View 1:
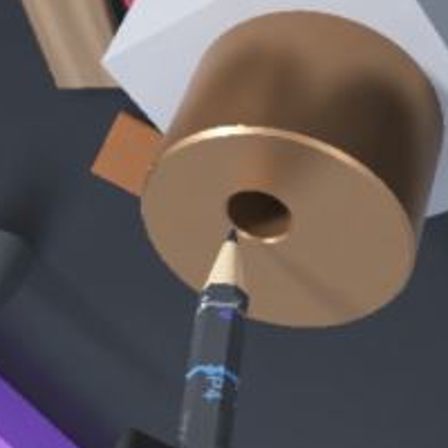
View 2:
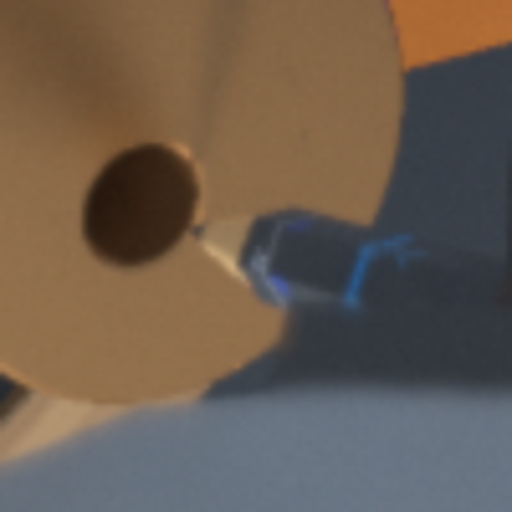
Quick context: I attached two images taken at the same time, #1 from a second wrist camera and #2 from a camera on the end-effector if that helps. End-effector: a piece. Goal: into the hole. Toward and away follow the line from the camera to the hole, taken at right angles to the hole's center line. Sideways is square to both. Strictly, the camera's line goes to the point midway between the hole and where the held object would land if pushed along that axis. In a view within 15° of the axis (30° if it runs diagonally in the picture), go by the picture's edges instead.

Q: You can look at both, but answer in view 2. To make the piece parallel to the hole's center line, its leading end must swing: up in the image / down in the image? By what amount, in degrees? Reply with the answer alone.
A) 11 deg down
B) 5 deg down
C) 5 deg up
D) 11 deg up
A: D
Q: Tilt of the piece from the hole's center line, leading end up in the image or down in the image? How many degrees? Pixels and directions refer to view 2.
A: down, 11 deg
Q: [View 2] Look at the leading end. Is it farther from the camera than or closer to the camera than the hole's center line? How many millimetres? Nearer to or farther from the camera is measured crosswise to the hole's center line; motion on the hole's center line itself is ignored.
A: farther, 4.4 mm
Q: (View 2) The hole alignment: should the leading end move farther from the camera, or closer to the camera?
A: closer
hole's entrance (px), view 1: (258, 217)
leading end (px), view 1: (233, 230)
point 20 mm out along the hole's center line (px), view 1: (225, 306)
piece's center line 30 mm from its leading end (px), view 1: (211, 387)
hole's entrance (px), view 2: (144, 207)
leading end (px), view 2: (194, 230)
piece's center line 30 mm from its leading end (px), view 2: (404, 290)
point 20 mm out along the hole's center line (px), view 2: (263, 296)
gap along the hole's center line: 1.9 mm
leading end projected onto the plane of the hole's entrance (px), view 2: (183, 222)
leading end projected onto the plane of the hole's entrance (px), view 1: (236, 222)
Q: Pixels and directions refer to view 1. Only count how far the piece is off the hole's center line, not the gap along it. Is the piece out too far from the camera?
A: Yes
